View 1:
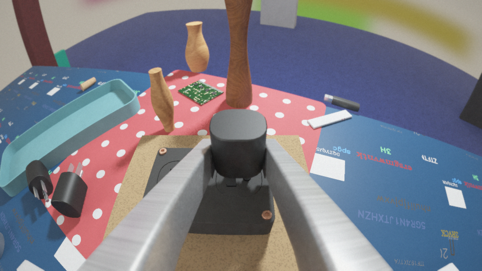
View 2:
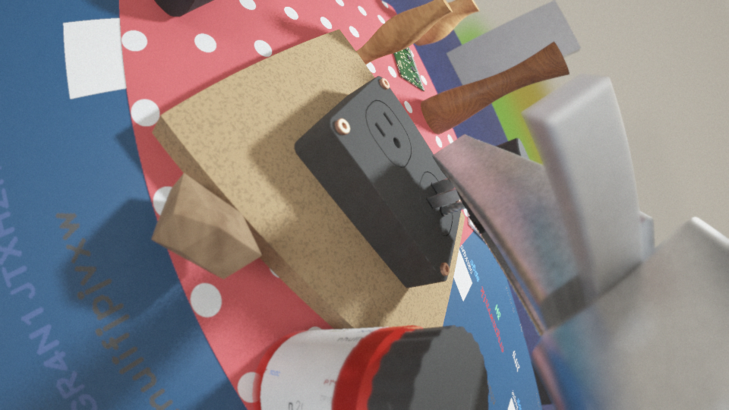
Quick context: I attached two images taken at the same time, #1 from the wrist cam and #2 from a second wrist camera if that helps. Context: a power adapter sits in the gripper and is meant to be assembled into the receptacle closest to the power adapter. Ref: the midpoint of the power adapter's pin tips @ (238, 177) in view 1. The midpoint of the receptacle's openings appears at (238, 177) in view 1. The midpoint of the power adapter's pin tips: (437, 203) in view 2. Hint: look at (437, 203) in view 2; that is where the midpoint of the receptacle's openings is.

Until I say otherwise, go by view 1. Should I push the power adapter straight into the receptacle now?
Yes. It's lined up and straight, so slide it straight in.
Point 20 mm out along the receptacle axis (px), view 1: (238, 160)
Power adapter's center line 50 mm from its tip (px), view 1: (238, 125)
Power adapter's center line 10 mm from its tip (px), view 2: (454, 197)
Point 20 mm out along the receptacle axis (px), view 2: (471, 191)
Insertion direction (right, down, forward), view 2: [-0.74, 0.29, 0.60]
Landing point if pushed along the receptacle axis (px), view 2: (437, 203)
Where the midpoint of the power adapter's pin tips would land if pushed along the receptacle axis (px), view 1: (238, 177)
